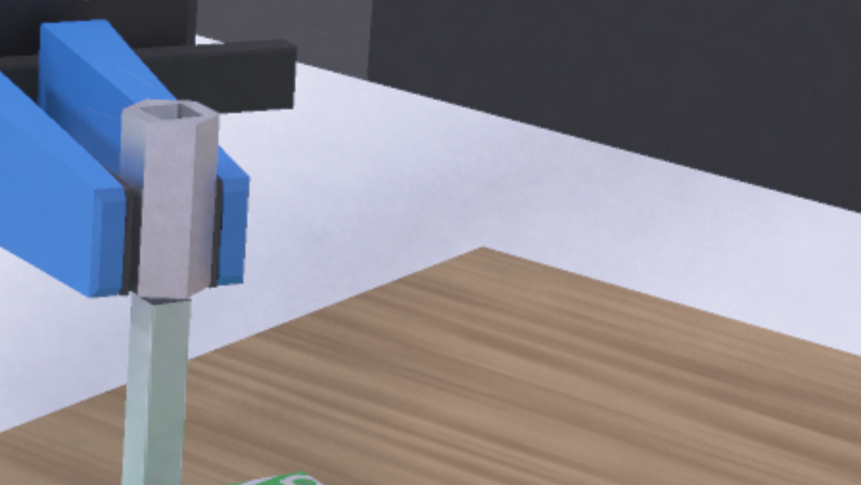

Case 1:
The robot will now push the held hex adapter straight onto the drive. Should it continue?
Yes. It's lined up and straight, so guide it straight on.
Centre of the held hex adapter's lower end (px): x=162, y=285
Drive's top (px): x=161, y=295
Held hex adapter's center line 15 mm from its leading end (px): x=167, y=182
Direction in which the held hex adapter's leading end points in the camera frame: [-0.04, 0.96, 0.28]
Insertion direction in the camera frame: [-0.04, 0.96, 0.28]
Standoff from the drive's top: 1.5 mm
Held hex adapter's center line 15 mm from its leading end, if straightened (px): x=167, y=182
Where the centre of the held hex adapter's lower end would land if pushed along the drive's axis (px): x=161, y=295
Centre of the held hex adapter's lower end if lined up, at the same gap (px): x=162, y=285
